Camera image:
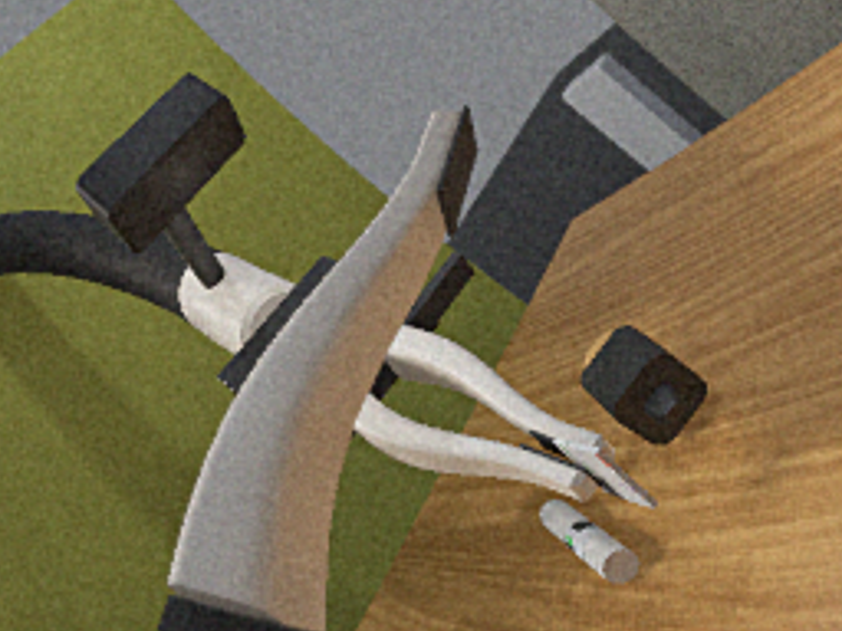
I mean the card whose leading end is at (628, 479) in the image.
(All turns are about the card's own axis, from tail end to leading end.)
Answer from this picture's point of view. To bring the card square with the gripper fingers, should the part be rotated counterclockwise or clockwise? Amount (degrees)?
counterclockwise, 9°
